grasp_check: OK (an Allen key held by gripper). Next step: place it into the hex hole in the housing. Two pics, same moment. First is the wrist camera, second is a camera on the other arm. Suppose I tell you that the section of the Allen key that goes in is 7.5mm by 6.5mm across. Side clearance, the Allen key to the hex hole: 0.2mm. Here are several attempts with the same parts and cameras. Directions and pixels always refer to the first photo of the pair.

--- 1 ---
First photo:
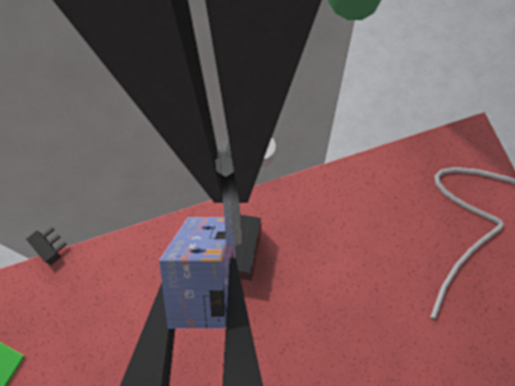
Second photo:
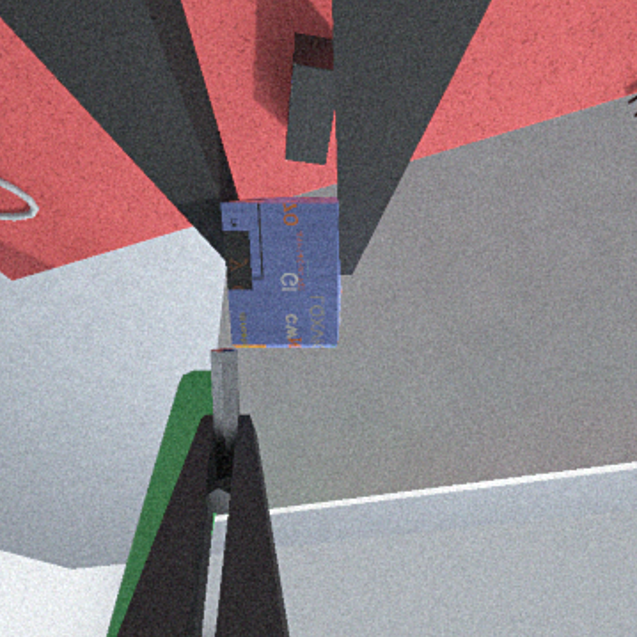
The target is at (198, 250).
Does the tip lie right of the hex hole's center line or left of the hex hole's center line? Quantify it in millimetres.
Right, 15.8 mm
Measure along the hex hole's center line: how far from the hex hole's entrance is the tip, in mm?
3.4 mm

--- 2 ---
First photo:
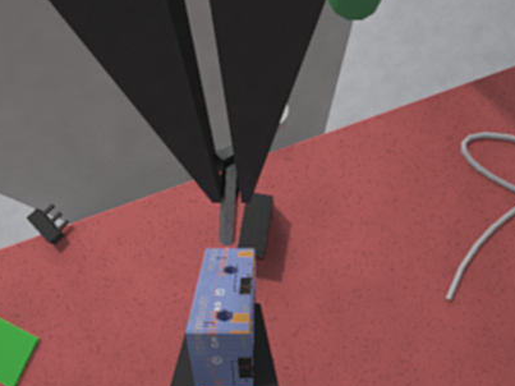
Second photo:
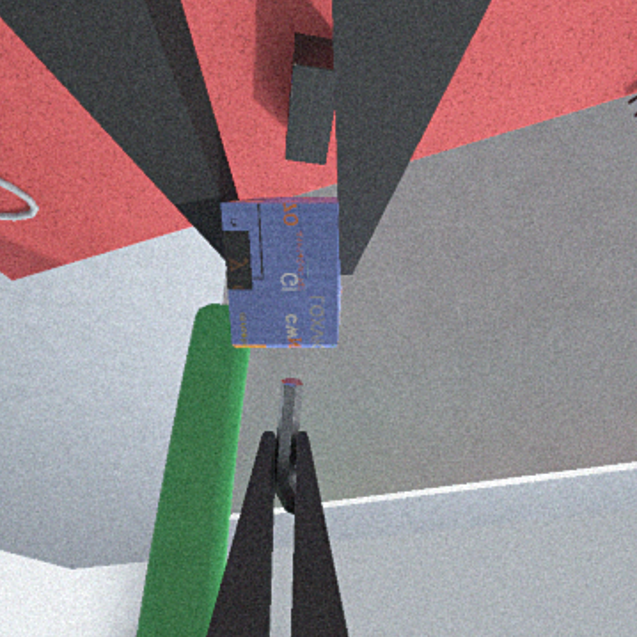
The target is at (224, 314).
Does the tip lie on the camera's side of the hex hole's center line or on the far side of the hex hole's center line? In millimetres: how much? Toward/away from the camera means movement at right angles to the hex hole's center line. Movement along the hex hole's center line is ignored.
Far side, 24.3 mm
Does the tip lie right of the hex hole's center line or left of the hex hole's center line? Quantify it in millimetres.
Right, 3.5 mm
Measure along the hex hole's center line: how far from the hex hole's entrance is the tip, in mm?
20.9 mm

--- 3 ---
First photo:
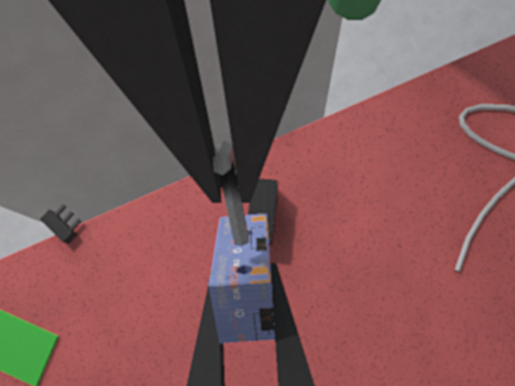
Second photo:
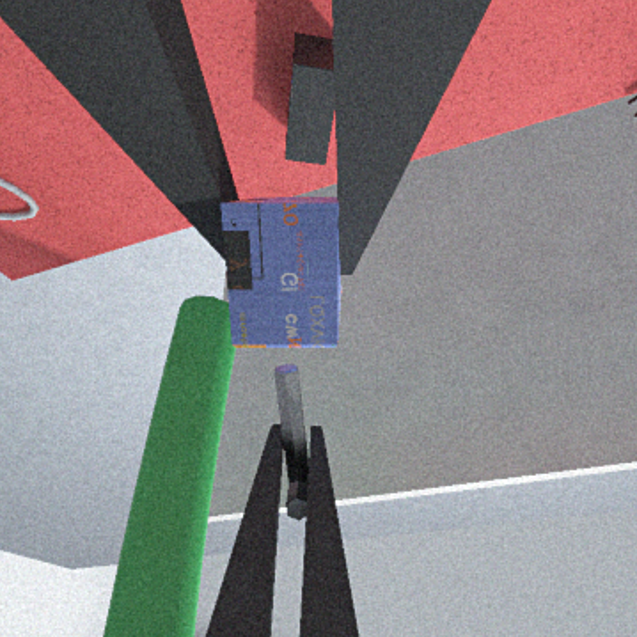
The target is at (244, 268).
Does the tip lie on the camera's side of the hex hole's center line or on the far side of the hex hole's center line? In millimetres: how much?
Far side, 5.3 mm
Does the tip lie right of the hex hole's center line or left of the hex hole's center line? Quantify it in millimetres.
Right, 0.4 mm
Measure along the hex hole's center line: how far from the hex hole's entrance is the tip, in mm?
10.2 mm

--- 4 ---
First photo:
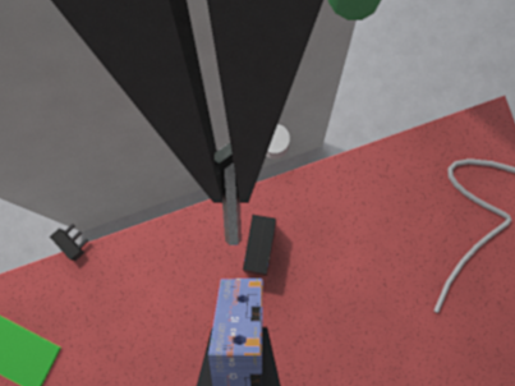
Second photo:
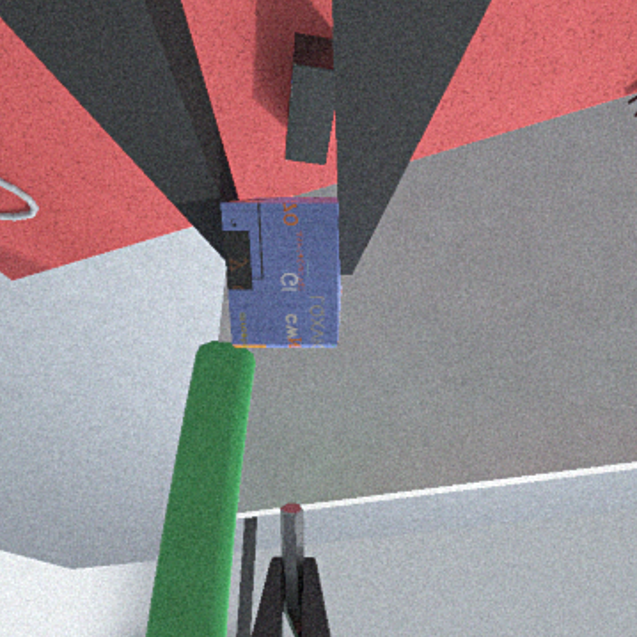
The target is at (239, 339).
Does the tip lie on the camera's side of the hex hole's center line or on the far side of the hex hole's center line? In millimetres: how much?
Far side, 3.8 mm
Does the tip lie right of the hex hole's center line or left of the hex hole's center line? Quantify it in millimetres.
Right, 0.2 mm
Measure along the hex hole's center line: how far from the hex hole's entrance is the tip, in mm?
55.2 mm

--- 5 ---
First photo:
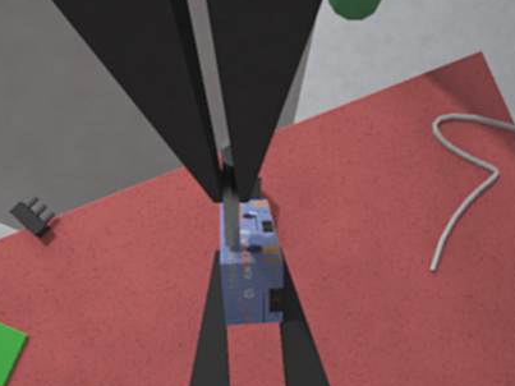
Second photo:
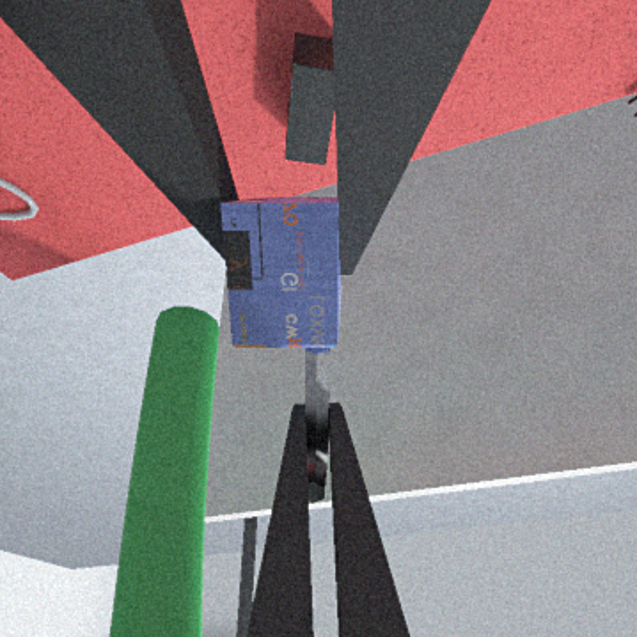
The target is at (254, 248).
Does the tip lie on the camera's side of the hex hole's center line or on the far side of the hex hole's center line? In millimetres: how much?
Camera's side, 0.5 mm
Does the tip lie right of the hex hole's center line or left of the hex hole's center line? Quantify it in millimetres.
Left, 9.5 mm
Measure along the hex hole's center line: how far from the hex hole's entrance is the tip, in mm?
2.6 mm
